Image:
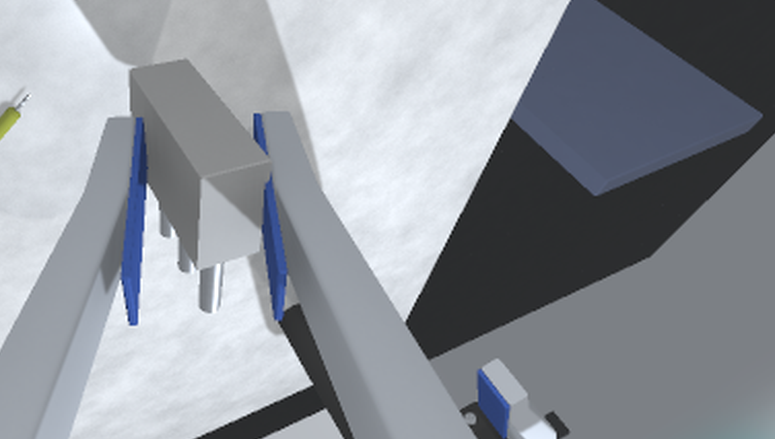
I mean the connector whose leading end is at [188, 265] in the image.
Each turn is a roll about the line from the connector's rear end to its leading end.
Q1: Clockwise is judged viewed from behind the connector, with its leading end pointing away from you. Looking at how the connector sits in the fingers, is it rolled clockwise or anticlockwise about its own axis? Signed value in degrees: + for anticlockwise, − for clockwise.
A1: 22

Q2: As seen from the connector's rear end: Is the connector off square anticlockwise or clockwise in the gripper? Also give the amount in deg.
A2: Anticlockwise, 22°

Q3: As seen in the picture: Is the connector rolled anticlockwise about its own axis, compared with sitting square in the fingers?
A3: Yes

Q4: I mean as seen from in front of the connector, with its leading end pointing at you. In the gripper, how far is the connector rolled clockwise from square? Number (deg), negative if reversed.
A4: 22
